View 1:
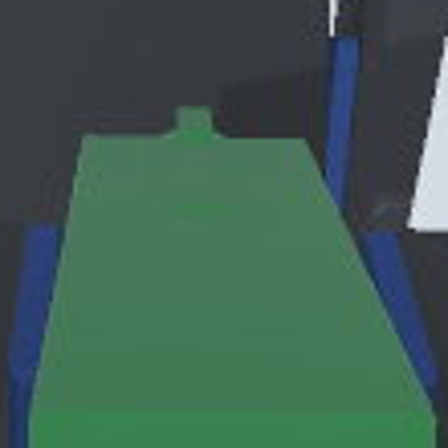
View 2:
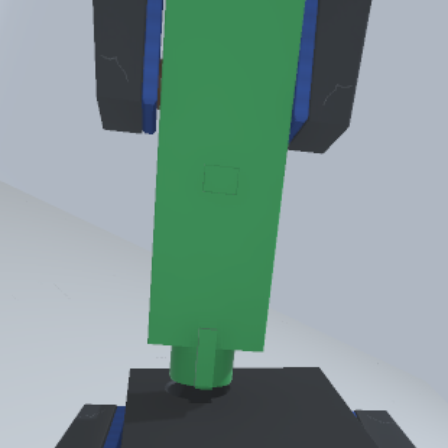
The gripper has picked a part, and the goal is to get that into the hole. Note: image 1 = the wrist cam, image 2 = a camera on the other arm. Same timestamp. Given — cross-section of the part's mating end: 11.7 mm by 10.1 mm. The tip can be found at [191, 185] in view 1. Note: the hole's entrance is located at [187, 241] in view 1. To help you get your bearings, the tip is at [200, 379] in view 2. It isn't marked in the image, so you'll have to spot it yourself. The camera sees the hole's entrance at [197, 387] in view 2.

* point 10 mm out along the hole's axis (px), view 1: [200, 260]
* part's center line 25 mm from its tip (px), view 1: [200, 266]
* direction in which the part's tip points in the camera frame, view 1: [-0.03, -0.28, 0.96]
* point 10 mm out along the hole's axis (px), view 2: [198, 330]
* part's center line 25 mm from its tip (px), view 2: [214, 217]
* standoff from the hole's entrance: 3 mm
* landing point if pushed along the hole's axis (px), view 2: [200, 398]
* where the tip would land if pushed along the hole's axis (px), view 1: [187, 180]
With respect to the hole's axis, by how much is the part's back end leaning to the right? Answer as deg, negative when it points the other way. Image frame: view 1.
-5
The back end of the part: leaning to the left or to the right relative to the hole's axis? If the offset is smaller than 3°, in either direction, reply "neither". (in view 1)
left
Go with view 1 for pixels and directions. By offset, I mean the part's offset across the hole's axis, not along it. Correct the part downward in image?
Yes
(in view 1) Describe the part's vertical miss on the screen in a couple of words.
Too far up
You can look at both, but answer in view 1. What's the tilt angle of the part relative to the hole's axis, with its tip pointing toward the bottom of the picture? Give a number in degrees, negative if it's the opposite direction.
-6
